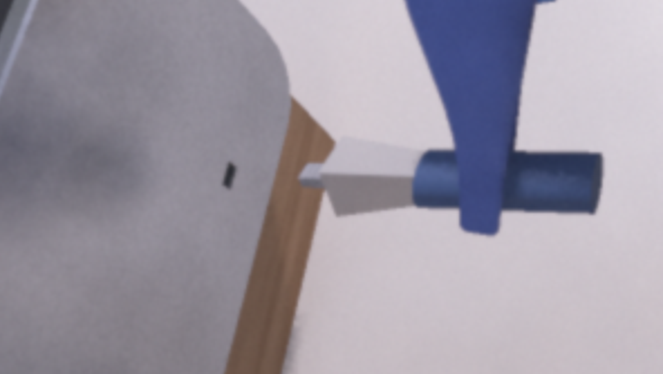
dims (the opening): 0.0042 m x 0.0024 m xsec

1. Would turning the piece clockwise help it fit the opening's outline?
No.

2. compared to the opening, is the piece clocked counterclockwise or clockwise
clockwise

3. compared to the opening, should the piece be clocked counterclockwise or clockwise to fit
counterclockwise

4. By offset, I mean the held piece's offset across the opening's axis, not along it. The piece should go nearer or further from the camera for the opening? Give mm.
Further, 1.2 mm.
